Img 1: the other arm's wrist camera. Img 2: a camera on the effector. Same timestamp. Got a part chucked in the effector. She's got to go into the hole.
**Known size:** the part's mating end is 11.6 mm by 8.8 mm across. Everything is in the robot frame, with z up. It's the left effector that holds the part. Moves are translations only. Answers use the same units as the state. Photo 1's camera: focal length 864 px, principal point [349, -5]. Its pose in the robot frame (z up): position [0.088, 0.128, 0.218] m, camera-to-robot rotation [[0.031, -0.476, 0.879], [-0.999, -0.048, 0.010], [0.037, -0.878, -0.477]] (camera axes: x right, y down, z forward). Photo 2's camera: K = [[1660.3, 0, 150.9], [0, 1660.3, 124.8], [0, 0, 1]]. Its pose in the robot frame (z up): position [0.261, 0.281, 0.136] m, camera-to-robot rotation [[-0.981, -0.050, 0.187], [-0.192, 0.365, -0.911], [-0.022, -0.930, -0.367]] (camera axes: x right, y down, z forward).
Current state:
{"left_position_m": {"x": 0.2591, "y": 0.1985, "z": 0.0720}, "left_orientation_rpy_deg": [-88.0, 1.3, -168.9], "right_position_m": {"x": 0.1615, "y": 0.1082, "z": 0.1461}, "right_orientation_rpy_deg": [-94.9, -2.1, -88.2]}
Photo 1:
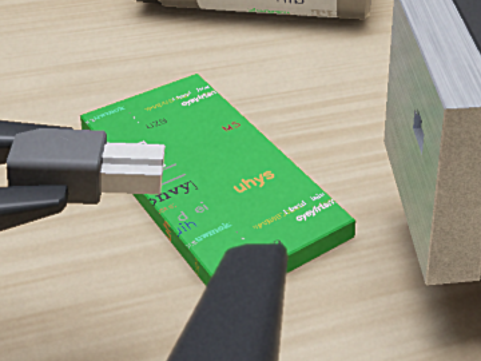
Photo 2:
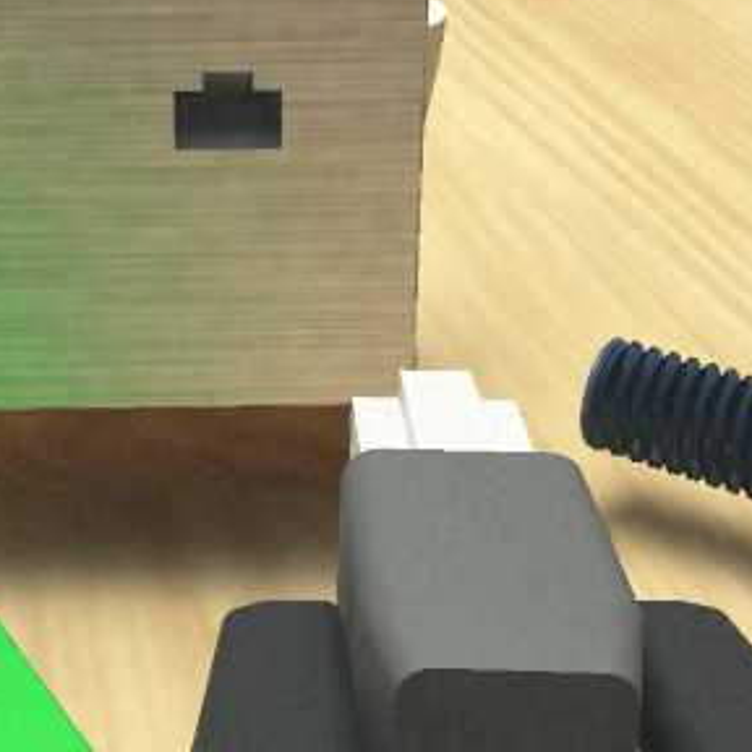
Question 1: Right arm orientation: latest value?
[-94.9, -2.1, -88.2]
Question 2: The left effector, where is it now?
{"x": 0.2591, "y": 0.1985, "z": 0.0720}
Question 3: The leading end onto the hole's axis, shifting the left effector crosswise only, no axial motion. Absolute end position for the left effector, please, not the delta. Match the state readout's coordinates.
{"x": 0.2714, "y": 0.2008, "z": 0.0693}
